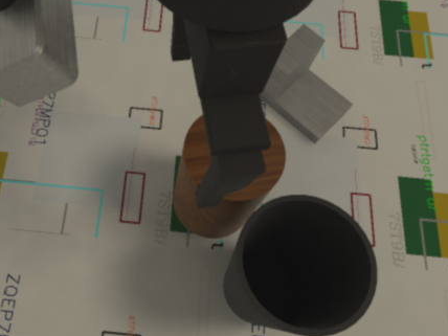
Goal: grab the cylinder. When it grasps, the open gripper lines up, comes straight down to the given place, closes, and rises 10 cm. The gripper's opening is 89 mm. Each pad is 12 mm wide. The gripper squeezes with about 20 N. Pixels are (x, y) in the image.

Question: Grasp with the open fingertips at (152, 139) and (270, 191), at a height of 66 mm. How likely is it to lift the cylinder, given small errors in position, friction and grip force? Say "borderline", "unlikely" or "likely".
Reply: borderline
